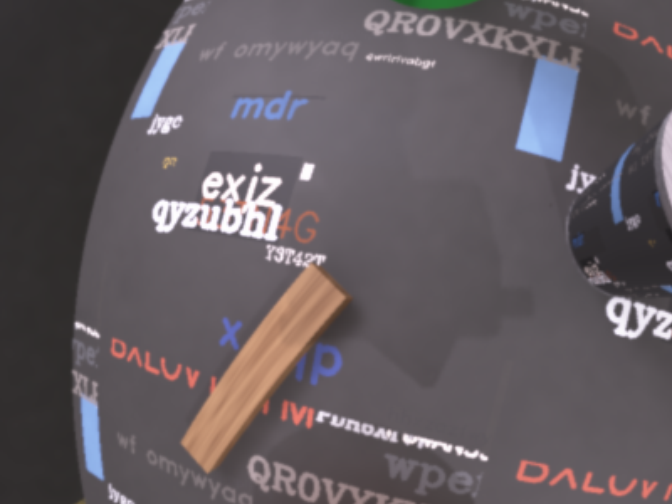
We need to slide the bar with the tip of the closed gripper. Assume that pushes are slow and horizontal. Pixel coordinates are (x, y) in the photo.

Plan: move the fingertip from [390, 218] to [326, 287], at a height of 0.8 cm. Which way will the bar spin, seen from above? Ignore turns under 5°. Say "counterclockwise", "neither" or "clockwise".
neither
